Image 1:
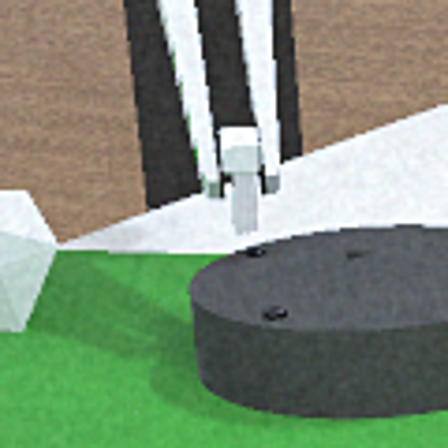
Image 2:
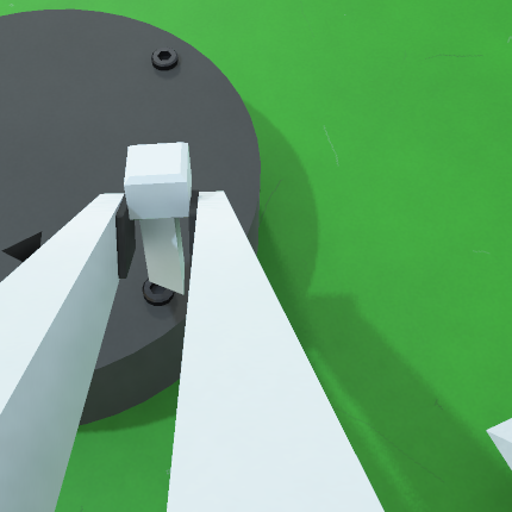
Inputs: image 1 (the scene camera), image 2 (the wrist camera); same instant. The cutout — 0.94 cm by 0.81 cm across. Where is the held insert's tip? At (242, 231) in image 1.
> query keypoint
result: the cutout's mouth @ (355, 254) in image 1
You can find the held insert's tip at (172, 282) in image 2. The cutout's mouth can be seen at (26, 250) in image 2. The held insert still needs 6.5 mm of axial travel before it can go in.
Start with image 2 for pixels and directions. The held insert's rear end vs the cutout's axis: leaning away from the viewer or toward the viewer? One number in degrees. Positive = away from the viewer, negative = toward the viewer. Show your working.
If it were straight, the held insert would be seen about 30° from end-on
It's seen about 44° from end-on
Its rear end leans 44 - 30 = 14° away from the viewer, so its tip points toward the viewer
Final answer: 14
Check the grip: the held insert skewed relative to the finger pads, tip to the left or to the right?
Right
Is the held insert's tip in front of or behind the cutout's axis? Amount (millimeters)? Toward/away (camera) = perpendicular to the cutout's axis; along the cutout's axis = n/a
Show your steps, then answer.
Image 2: tip at (172, 282), cutout at (26, 250)
Image 1: tip at (242, 231), cutout at (355, 254)
Let g be the gap along the axis, d the offset away from image 2's camera, and s the offset to the right in image 2
s ≈ 26.0 mm
In image 2 it looks -15.3 mm out along the axis: 0.57 g + 0.82 d - 0.11 s = -15.3
In image 1 it looks 8.5 mm out along the axis: 0.96 g - 0.25 d - 0.1 s = 8.5
Solving: g = 6.4 mm, d = -19.7 mm
Final answer: In front, 19.7 mm
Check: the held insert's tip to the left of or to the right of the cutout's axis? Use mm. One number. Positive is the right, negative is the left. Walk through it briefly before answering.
Tip at (172, 282), cutout at (26, 250)
Gap along the axis ≈ 6.5 mm
Pushed straight in, it lands at (174, 298)
Its miss has a component of 130.6 px to the right
Scale that way ≈ 5.01 px/mm
Offset = 130.6 / 5.01 = 26.1 mm
Final answer: 26.1
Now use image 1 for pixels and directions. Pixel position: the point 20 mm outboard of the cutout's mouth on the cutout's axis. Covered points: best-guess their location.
(350, 183)
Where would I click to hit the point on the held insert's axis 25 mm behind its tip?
(239, 149)
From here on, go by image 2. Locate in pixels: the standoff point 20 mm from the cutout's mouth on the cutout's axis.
(5, 193)
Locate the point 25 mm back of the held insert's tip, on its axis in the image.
(158, 179)
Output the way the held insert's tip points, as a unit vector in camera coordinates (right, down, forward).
[0.13, 0.73, 0.67]
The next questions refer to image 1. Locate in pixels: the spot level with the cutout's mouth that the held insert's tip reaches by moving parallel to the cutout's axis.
(245, 253)
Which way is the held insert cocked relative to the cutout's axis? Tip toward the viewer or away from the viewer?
Away
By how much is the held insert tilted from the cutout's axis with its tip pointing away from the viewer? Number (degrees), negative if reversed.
14
